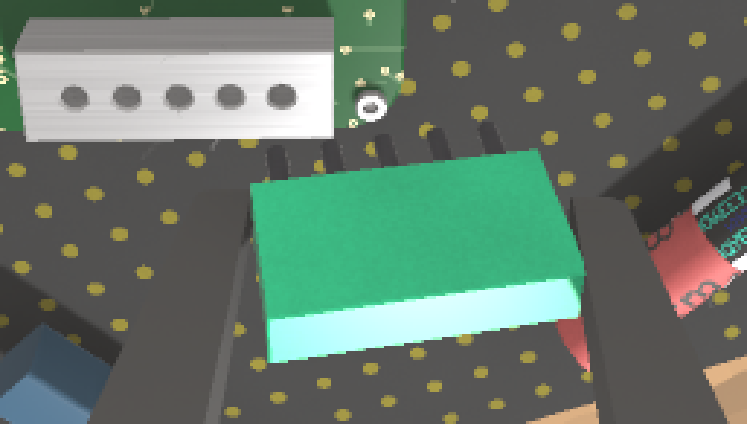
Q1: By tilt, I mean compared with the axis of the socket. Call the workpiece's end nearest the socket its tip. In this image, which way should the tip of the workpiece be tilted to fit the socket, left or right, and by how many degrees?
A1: Right, 10 degrees
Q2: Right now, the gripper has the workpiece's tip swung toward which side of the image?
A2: Left
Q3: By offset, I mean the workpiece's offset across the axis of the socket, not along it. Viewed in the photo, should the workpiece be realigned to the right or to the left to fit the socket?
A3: Left
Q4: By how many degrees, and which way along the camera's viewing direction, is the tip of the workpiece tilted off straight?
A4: 8° toward the camera
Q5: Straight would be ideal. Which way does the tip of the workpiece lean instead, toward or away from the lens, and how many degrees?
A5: Toward the lens, 8°
